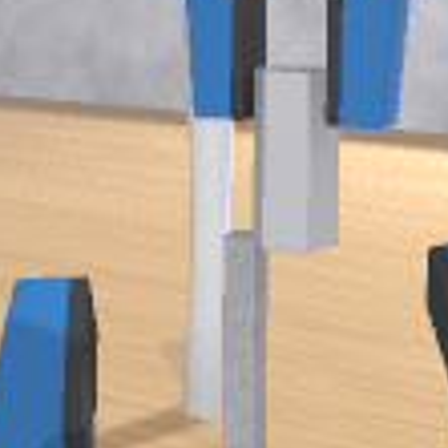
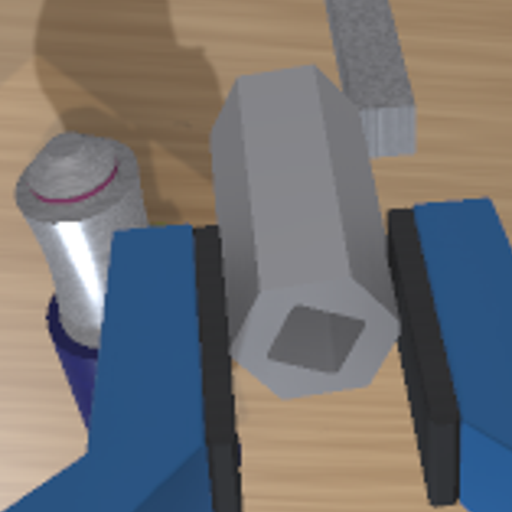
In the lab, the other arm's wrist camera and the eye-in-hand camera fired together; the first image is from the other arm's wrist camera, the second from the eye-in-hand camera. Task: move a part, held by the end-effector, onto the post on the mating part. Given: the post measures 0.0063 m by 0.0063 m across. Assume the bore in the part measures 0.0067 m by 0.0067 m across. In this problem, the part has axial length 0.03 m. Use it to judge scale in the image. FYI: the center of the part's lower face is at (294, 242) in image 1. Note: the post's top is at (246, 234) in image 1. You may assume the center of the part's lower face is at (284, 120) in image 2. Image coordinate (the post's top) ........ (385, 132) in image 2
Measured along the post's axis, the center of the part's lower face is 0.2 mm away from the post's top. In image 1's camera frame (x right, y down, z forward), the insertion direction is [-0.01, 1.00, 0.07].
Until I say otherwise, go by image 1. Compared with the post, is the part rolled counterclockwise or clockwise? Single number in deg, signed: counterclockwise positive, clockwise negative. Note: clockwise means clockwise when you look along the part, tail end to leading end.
-24
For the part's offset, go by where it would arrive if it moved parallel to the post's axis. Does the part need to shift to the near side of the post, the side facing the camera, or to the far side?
far
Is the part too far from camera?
No
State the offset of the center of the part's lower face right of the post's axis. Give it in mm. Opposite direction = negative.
8
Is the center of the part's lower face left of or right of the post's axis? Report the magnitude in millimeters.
8 mm right
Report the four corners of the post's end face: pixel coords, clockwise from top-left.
(222, 235), (236, 229), (269, 232), (256, 239)
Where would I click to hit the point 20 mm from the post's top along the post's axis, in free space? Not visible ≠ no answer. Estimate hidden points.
(247, 122)
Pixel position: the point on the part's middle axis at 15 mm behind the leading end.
(295, 155)
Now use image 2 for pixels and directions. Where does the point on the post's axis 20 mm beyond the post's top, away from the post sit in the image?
(416, 271)
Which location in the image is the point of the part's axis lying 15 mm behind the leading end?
(298, 221)
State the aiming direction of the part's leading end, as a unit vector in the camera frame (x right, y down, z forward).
[-0.06, -0.53, 0.85]
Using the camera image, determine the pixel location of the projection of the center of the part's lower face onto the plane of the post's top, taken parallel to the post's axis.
(284, 119)
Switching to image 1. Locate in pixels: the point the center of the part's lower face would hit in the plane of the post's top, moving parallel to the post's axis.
(294, 243)
